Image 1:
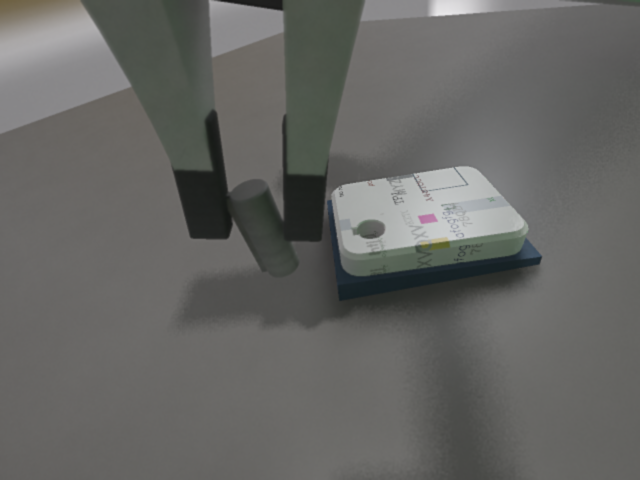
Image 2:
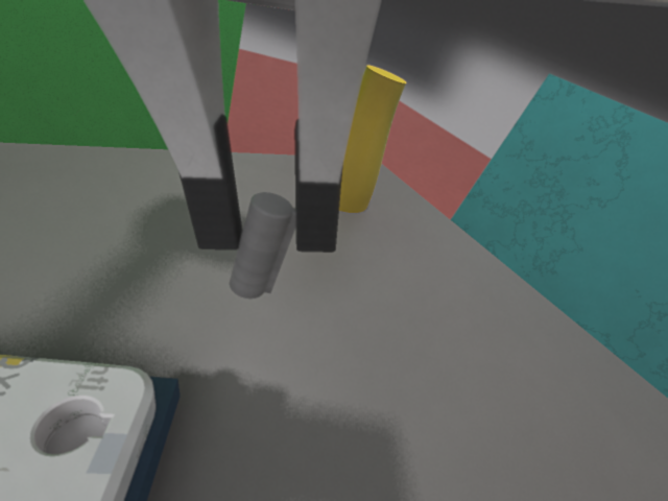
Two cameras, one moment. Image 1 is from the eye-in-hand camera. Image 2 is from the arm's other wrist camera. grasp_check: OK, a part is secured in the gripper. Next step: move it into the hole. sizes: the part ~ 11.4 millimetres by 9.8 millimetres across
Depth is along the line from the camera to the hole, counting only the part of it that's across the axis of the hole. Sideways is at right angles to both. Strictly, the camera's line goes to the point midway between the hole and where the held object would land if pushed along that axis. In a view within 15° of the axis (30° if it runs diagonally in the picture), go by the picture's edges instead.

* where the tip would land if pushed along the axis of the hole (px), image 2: (241, 323)
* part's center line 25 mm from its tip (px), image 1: (251, 197)
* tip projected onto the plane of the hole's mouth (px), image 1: (294, 300)
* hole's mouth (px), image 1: (370, 228)
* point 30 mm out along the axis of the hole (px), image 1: (366, 160)
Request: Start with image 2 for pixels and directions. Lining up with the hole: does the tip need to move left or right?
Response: left
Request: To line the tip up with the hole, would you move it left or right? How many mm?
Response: left, 39 mm
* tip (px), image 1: (283, 265)
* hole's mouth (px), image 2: (68, 423)
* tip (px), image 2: (247, 286)
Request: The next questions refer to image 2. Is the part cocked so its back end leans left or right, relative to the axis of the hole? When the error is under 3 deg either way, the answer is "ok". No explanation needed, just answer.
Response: right
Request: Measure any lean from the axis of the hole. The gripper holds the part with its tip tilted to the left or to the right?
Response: The tip is tilted to the left.
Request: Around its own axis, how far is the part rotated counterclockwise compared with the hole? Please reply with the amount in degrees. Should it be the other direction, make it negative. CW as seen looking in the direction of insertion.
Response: -1.0
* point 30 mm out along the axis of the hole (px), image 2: (27, 338)
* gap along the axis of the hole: 16 mm
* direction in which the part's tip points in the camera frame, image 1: [0.24, 0.73, 0.64]
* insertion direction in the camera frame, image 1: [0.15, 0.75, 0.65]
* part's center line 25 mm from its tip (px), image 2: (270, 212)
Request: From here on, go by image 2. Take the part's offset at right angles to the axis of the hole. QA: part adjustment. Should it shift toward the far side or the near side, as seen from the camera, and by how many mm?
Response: Near side, 19 mm
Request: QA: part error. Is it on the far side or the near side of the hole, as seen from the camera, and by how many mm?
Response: Far side, 19 mm
